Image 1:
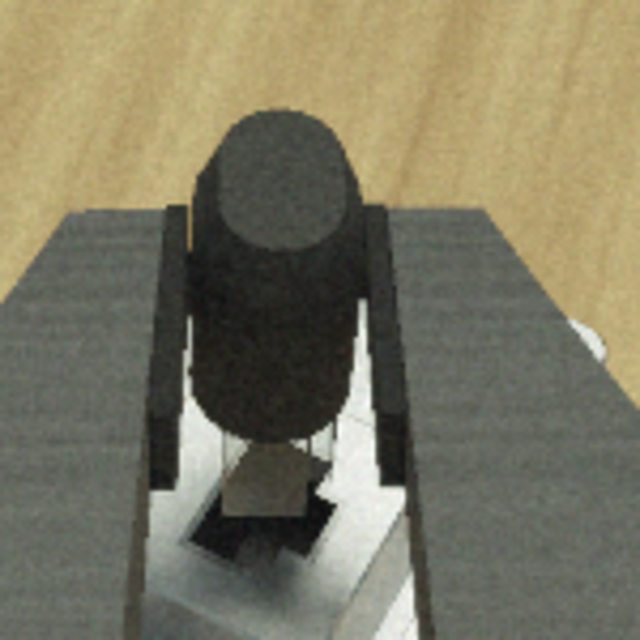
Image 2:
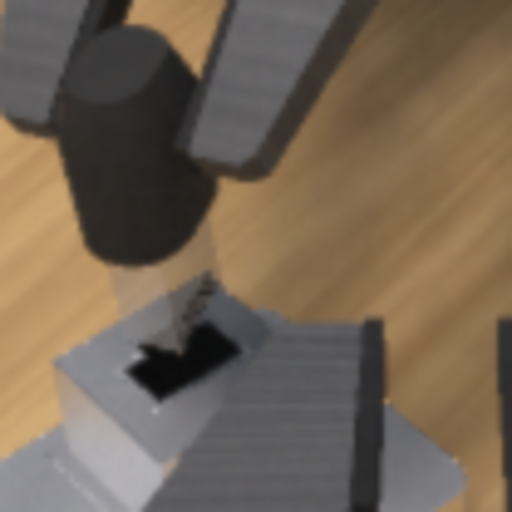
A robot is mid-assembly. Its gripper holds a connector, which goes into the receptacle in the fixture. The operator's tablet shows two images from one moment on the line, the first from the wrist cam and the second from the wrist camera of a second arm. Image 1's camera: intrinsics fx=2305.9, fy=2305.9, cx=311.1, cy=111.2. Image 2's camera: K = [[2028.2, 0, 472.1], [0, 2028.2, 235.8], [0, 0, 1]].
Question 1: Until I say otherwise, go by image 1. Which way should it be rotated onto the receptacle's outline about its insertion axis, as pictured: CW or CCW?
CW
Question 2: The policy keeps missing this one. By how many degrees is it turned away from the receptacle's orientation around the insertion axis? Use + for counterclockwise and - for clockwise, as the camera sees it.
29°
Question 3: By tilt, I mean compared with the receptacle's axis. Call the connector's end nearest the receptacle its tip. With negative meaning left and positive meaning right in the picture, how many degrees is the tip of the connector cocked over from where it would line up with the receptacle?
-3°
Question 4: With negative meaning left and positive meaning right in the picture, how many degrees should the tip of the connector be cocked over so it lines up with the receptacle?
3°
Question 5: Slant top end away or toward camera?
toward
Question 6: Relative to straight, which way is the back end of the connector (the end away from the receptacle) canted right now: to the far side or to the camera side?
Far side
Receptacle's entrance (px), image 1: [261, 502]
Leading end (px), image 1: [263, 454]
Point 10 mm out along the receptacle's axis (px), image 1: [260, 441]
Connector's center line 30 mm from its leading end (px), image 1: [278, 228]
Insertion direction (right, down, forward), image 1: [-0.01, 0.62, 0.79]
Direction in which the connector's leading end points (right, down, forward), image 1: [-0.05, 0.65, 0.76]
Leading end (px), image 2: [175, 310]
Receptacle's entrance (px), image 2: [183, 361]
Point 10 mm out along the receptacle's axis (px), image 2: [174, 298]
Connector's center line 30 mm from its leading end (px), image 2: [127, 107]
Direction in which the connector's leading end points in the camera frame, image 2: [0.06, 0.72, 0.69]
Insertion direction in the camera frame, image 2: [0.01, 0.74, 0.68]
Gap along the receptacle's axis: 8.0 mm
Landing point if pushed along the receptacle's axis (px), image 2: [182, 360]
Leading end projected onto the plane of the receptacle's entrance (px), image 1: [263, 502]
